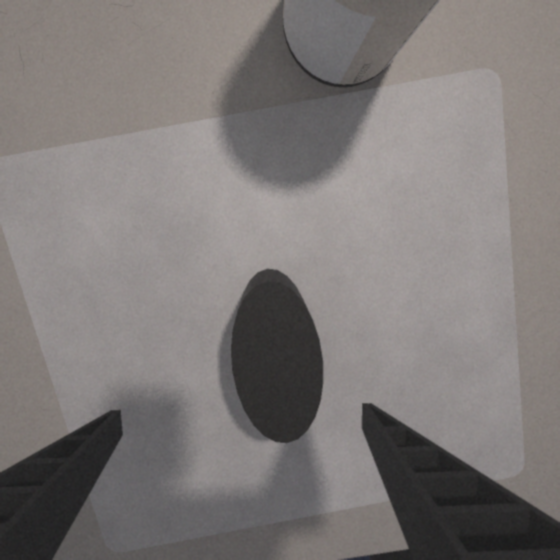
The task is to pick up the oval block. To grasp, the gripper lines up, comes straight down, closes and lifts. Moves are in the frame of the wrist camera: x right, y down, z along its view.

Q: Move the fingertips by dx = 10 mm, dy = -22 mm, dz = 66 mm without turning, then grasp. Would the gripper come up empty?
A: No

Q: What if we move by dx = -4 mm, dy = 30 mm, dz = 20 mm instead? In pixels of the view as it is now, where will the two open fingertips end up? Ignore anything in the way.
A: [132, 471] and [342, 464]

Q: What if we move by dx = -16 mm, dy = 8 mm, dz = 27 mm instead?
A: [114, 415] and [314, 409]

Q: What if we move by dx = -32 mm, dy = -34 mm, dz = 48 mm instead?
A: [102, 320] and [280, 317]

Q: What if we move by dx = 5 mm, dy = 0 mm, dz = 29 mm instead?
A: [159, 397] and [357, 392]
